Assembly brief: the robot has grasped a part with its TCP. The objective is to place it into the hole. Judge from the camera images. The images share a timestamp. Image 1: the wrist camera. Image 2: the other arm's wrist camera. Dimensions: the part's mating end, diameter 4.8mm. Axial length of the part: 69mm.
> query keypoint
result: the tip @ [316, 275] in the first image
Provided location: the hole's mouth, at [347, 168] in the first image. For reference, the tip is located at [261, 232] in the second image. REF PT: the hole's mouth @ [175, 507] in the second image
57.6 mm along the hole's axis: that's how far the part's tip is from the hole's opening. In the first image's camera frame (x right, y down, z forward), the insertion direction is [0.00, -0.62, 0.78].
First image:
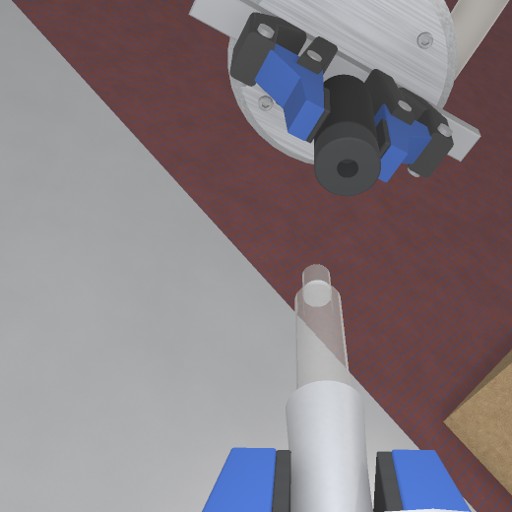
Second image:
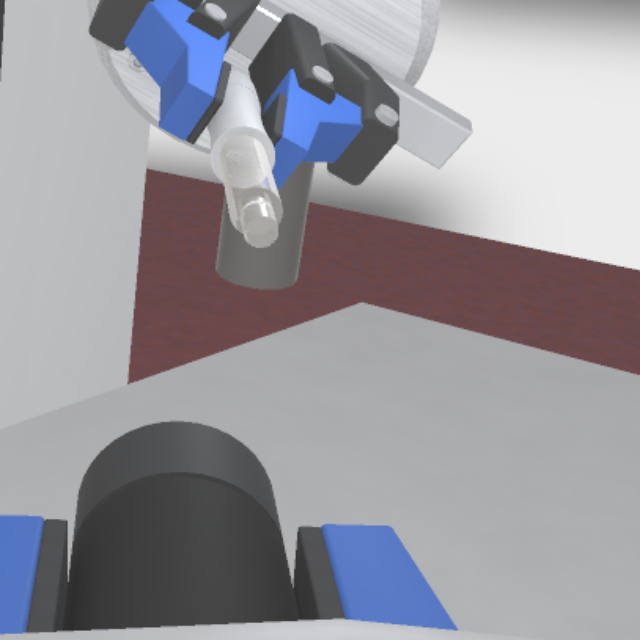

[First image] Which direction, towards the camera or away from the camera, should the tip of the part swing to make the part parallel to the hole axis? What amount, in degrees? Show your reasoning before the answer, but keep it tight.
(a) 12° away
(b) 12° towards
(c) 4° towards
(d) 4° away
Tip at [316, 275]
30 mm back along its center line: [324, 400]
If it were straight, that would be at [315, 410]
The difference has a component of 9.7 px towards the camera
At about 4.72 px/mm, that's 9.7 / 4.72 = 2.1 mm
Its rear end leans asin(2.1 / 30) = 4° that way, so its tip points away from the camera
Answer: c

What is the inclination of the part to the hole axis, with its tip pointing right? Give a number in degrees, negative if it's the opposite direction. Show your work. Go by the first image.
Tip at [316, 275]
30 mm back along its center line: [324, 400]
If it were straight, that would be at [315, 410]
The difference has a component of 9.2 px right
At about 7.21 px/mm, that's 9.2 / 7.21 = 1.3 mm
Its rear end leans asin(1.3 / 30) = 2° that way, so its tip points left
Answer: -2

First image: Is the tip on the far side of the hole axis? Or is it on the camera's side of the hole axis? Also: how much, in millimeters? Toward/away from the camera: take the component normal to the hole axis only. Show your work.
The first image: tip at [316, 275], hole at [347, 168]
The second image: tip at [261, 232], hole at [175, 507]
Let g be the gap along the axis, d the offset away from the first image's camera, and s the offset to the right in the first image
s ≈ -7.4 mm
In the first image it looks 18.0 mm out along the axis: 0.5 g + 0.86 d + 0.04 s = 18.0
In the second image it looks 35.8 mm out along the axis: 0.54 g - 0.67 d + 0.5 s = 35.8
Solving: g = 57.8 mm, d = -12.3 mm
Answer: 12.3 mm to the camera's side

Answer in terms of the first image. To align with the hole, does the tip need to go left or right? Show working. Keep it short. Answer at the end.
Tip at [316, 275], hole at [347, 168]
Gap along the axis ≈ 57.6 mm
Pushed straight in, it lands at [316, 125]
Its miss has a component of 29.6 px left
Scale that way ≈ 4.03 px/mm
Offset = 29.6 / 4.03 = 7.3 mm
Answer: right

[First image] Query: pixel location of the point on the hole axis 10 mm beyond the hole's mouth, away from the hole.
[349, 189]

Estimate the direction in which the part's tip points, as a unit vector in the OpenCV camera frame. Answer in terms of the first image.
[-0.04, -0.56, 0.83]

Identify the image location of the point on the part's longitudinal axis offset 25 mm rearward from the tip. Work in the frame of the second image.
[246, 171]

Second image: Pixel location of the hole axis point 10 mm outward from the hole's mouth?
[173, 448]

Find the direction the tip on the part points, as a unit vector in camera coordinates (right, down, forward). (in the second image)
[-0.01, 0.38, -0.93]

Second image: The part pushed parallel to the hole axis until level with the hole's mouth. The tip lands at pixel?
[329, 444]

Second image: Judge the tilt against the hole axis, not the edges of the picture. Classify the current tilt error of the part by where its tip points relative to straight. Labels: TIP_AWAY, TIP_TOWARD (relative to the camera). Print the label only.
TIP_AWAY

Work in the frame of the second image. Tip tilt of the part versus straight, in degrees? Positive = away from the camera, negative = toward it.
+5°
